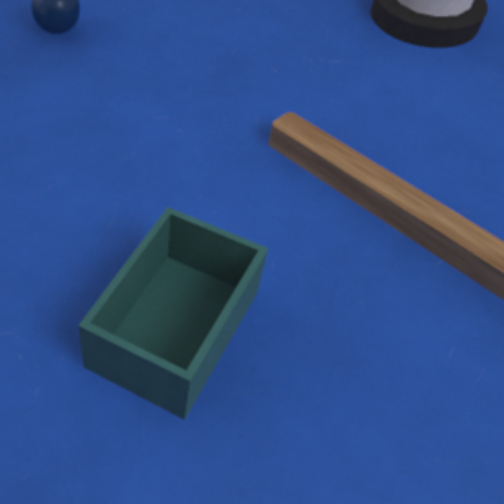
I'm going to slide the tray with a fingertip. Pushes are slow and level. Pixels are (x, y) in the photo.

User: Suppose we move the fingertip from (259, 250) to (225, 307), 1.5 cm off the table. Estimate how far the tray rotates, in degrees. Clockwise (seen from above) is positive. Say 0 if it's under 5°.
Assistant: 19
